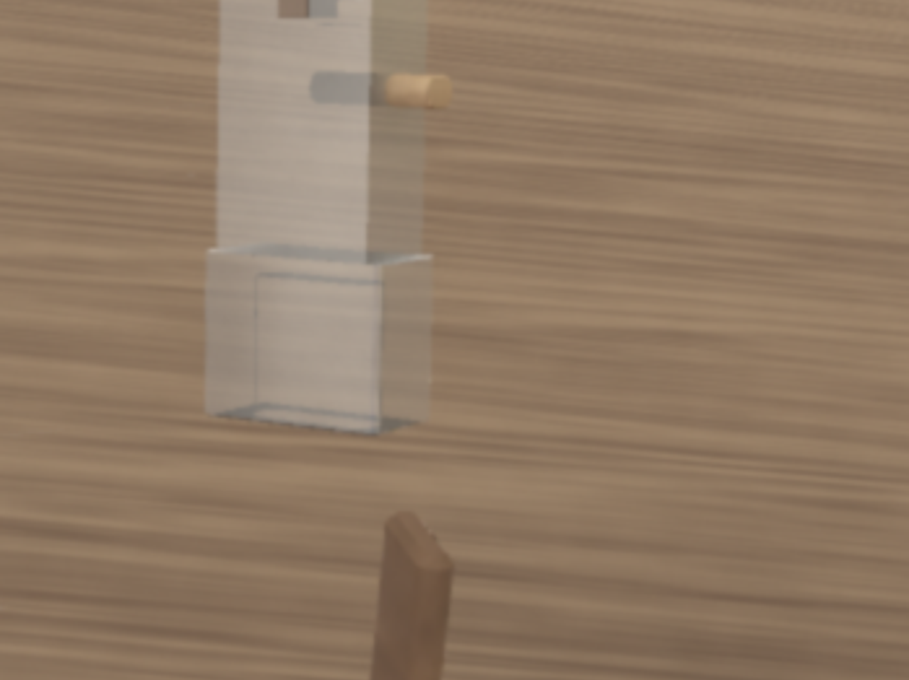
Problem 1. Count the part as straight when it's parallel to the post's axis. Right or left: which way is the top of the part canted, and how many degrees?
Left, 4 degrees
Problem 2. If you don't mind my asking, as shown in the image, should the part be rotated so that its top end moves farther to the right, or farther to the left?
Its top end should move 4° farther to the right.
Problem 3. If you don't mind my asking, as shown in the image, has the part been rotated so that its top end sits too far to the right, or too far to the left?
Its top end sits 4° too far to the left.
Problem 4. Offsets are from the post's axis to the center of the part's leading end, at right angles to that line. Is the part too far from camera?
No
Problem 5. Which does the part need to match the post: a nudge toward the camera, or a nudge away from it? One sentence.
It needs a nudge away from the camera.
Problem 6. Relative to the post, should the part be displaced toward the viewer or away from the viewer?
Away from the viewer
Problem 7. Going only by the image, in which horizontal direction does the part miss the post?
Leftward
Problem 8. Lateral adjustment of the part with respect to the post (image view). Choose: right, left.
Right
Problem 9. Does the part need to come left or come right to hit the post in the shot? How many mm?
Right, 9 mm
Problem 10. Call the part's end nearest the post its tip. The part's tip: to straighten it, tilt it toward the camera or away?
Away, by 12°.
